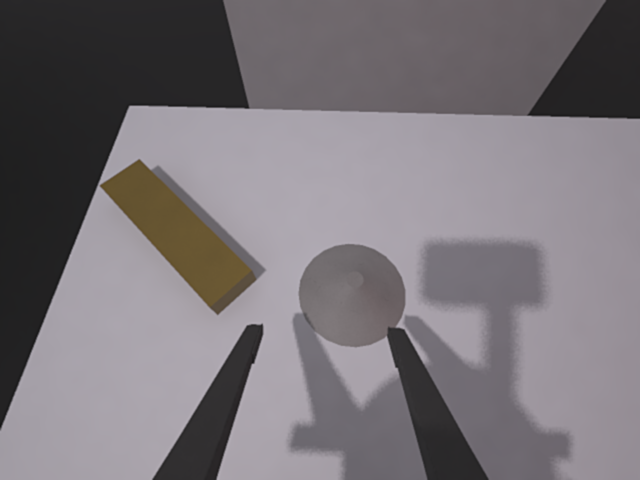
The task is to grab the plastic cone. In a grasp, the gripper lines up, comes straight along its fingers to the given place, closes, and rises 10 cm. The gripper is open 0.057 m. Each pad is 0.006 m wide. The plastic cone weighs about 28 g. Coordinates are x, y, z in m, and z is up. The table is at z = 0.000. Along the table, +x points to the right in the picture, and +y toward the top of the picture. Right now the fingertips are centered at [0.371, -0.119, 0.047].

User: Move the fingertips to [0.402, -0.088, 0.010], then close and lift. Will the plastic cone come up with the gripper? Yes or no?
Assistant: No

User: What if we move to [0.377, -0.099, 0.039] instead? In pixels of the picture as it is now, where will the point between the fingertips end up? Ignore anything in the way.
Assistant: [337, 293]

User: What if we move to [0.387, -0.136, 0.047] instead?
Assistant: [363, 369]

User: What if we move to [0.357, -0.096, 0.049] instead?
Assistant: [295, 282]

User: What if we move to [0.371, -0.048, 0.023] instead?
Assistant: [324, 221]
